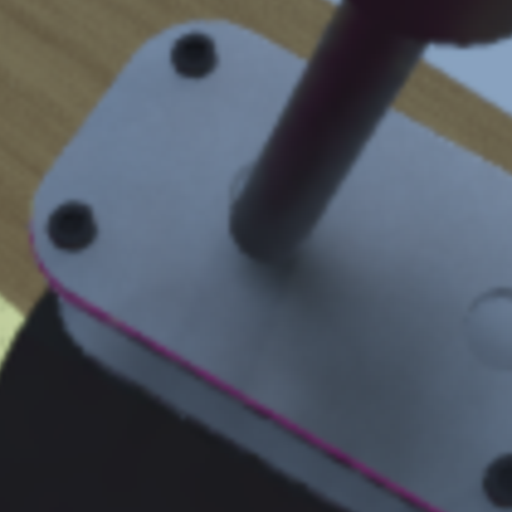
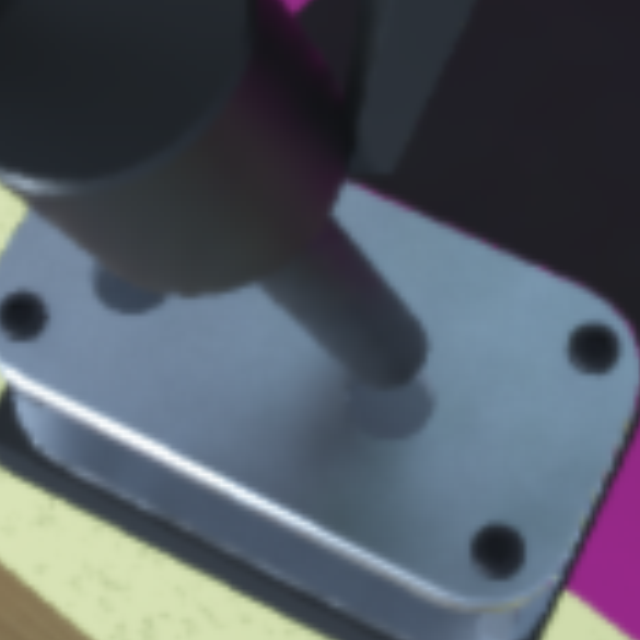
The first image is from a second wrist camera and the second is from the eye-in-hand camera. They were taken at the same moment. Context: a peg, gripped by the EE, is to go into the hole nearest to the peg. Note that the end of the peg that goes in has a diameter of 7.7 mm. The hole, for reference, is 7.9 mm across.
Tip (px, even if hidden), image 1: (267, 226)
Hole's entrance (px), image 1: (269, 194)
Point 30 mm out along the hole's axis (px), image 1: (260, 72)
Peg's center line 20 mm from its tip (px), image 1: (319, 136)
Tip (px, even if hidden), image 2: (386, 348)
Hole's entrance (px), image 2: (390, 397)
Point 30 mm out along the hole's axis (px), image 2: (399, 273)
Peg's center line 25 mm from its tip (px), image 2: (317, 274)
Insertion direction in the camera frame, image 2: [0.07, 0.44, 0.89]
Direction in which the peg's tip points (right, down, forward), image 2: [0.31, 0.34, 0.89]
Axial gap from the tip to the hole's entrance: 2 mm
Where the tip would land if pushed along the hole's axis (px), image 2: (386, 356)
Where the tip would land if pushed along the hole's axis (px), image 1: (268, 233)
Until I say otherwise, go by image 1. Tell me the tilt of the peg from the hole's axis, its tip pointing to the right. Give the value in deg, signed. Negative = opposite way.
-14
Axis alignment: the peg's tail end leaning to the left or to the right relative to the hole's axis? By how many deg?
14 deg right
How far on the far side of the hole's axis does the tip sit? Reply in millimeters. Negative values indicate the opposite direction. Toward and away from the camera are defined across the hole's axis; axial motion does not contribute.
-4
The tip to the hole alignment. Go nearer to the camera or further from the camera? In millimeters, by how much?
4 mm further
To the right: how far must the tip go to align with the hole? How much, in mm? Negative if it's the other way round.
0
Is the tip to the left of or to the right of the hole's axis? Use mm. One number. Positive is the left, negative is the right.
0
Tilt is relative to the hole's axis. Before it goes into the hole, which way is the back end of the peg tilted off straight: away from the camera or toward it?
The back end is tilted 3° away from the camera.
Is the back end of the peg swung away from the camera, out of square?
Yes
